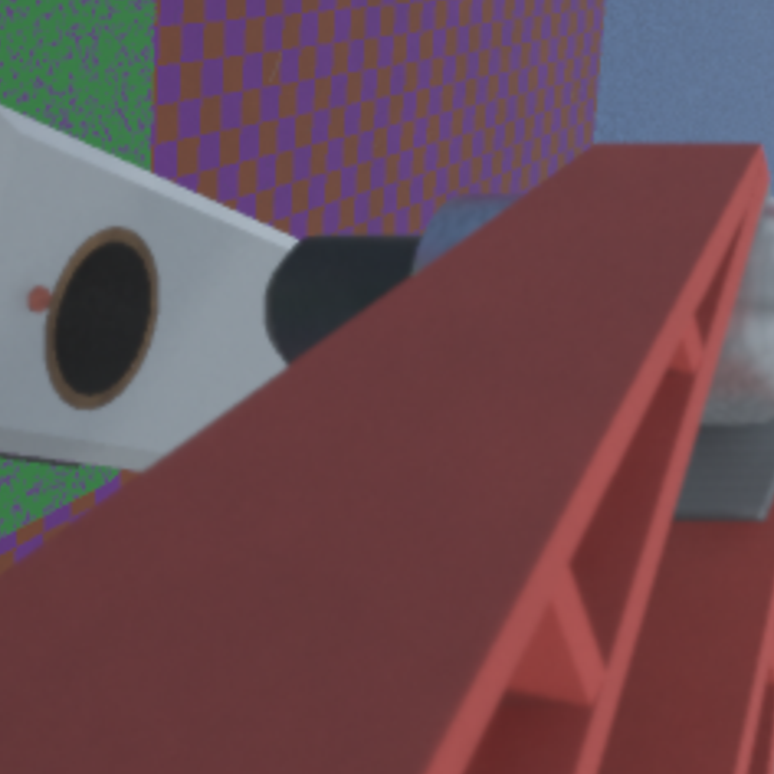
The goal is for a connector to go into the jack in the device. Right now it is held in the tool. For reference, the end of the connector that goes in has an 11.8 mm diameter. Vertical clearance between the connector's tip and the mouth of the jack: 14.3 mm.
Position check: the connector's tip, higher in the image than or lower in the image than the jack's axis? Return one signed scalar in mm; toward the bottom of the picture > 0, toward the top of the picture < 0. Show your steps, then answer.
Tip at (295, 309), jack at (104, 318)
Gap along the axis ≈ 14.3 mm
Pushed straight in, it lands at (105, 282)
Its miss has a component of 35.7 px toward the top of the picture
Scale that way ≈ 12.76 px/mm
Offset = 35.7 / 12.76 = 2.8 mm
So: -2.8
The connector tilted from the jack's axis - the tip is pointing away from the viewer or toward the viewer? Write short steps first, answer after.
If it were straight, the connector would be seen about 65° from end-on
It's seen about 59° from end-on
Its back end leans 65 - 59 = 6° toward the viewer, so its tip points away from the viewer
So: Away
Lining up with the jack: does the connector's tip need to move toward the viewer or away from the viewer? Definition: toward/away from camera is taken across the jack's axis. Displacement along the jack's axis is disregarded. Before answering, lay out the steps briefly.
Tip at (295, 309), jack at (104, 318)
Gap along the axis ≈ 14.3 mm
Pushed straight in, it lands at (105, 282)
Its miss has a component of 6.0 px toward the viewer
Scale that way ≈ 7.44 px/mm
Offset = 6.0 / 7.44 = 0.8 mm
So: Away
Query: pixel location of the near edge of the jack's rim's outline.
(56, 312)
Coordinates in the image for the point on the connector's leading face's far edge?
(324, 313)
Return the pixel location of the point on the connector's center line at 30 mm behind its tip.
(670, 308)
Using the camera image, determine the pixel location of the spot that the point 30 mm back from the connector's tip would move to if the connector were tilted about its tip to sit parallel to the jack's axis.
(679, 363)
